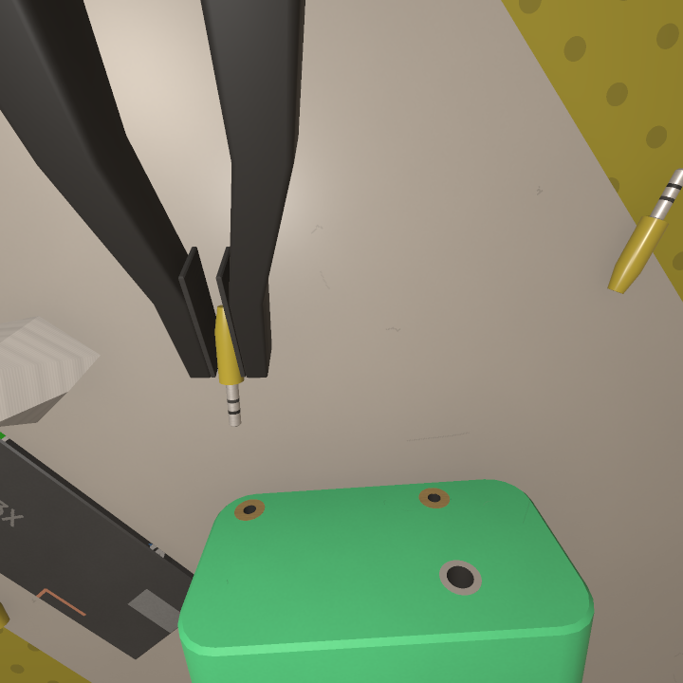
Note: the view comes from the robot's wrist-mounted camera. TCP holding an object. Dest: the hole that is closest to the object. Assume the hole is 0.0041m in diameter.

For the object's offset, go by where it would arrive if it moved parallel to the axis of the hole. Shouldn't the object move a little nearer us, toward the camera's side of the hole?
No
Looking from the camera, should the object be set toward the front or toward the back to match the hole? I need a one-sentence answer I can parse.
It should be set toward the back.
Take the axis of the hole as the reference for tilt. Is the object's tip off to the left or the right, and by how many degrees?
The left, 4°
